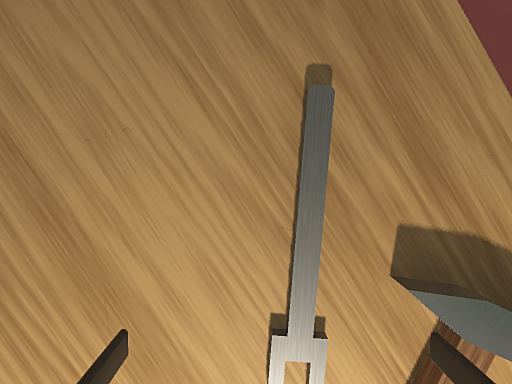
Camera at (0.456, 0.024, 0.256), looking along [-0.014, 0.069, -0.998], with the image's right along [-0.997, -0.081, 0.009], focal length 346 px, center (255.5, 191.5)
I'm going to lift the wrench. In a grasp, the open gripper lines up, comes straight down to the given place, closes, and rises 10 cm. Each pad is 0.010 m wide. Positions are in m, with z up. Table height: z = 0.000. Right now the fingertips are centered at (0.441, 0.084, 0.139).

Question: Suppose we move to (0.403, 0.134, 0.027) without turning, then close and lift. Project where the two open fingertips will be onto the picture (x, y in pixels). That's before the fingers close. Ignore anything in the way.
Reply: (239, 334) and (393, 335)

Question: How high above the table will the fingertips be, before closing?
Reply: 0.027 m

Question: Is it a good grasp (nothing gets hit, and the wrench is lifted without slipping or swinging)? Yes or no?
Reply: No

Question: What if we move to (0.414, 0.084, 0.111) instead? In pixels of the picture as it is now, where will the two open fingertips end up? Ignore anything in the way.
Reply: (215, 315) and (459, 316)

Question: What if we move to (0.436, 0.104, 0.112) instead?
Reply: (159, 357) and (404, 359)

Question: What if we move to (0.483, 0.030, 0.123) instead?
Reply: (41, 177) and (316, 180)

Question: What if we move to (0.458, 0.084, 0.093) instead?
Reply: (127, 292) and (346, 293)
